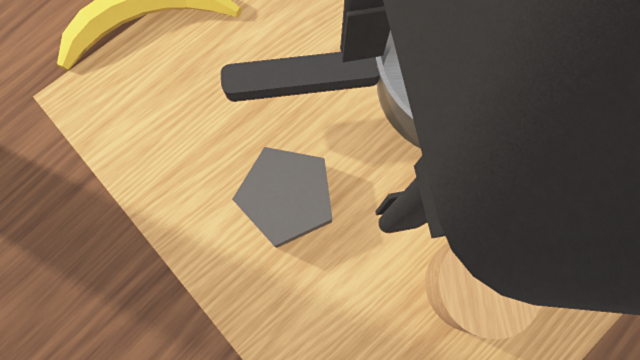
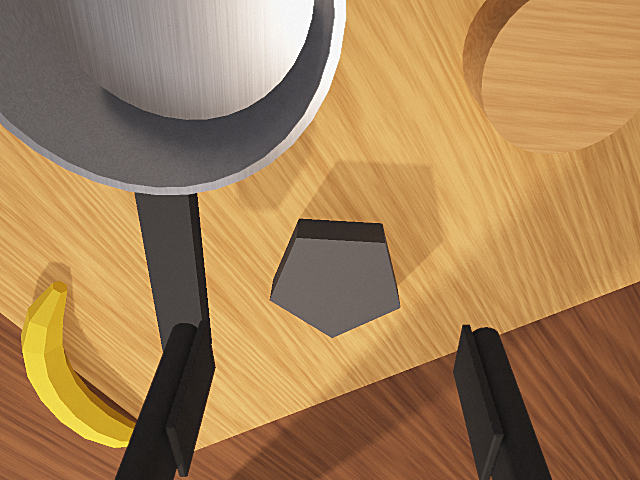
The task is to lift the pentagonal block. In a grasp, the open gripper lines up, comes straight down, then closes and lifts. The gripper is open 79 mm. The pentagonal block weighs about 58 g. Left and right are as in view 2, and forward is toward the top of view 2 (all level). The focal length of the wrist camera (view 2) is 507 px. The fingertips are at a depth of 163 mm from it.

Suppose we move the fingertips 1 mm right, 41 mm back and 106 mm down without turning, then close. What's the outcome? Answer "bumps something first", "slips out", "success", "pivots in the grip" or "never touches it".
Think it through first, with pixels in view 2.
Open fingertips: [262, 254] and [408, 256]
Their height above the table: 9 mm
Way in: clear.
The fingers overlap it by 10 mm from their tips.
Width at the pads: 62 mm
Once gripped, the pads press on it about 20° from head-on.
Weight: about 58 g
Center of mass: [336, 276], 14 mm horizontally from the middle of where it's gripped
The pads can hold that.
Answer: success
